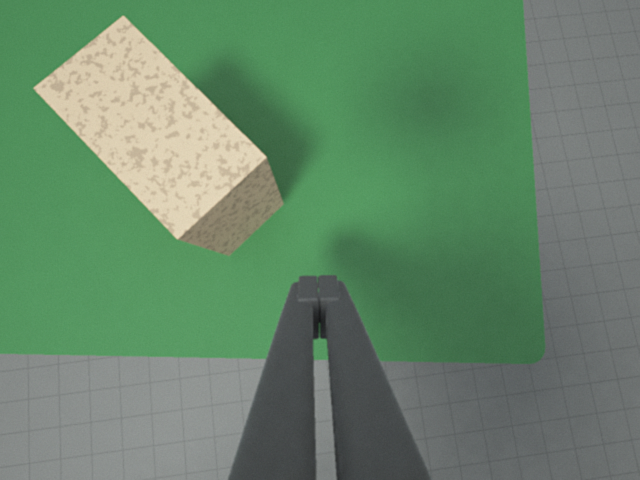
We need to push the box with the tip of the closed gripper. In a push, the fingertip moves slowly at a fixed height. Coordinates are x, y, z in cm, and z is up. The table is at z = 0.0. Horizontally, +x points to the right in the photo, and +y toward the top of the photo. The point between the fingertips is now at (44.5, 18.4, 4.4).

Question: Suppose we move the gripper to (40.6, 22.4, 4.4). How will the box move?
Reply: It slides along with almost no turn.

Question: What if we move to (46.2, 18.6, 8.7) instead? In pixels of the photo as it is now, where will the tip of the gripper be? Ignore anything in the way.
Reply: (394, 289)

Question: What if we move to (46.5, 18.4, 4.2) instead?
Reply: (371, 294)
